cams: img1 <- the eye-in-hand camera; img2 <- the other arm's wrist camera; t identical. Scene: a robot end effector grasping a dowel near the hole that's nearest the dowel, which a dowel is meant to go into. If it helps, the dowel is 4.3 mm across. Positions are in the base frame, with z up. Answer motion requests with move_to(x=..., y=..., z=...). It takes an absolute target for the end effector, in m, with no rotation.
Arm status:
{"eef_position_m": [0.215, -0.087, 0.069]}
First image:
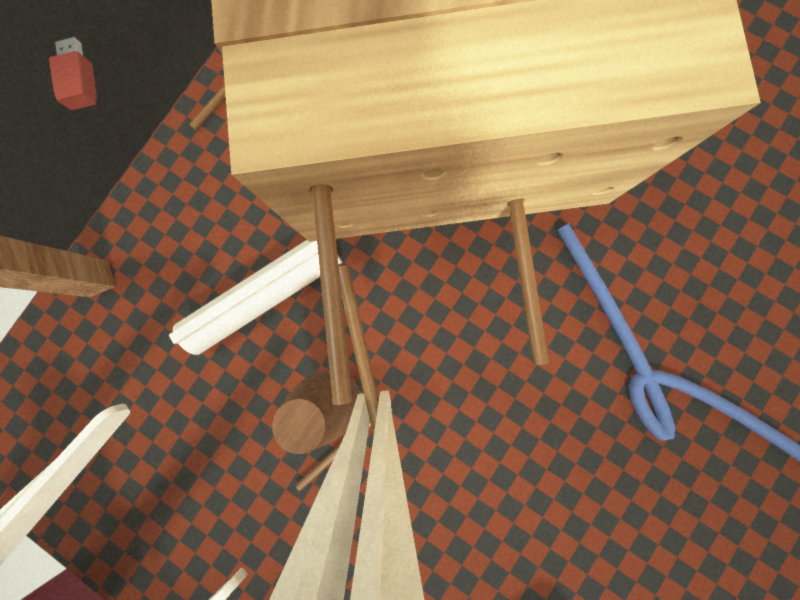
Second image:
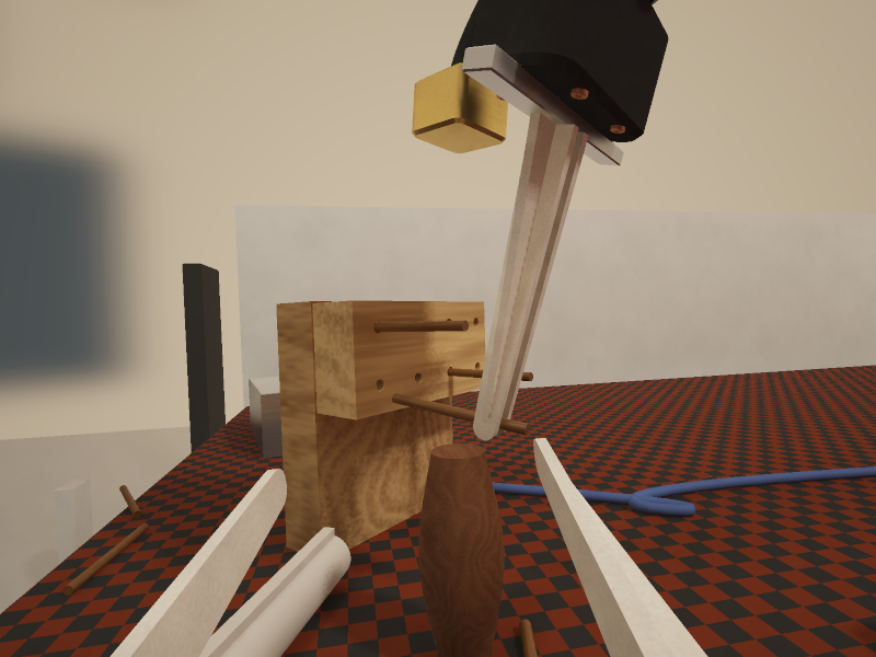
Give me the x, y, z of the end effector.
[0.215, -0.087, 0.069]
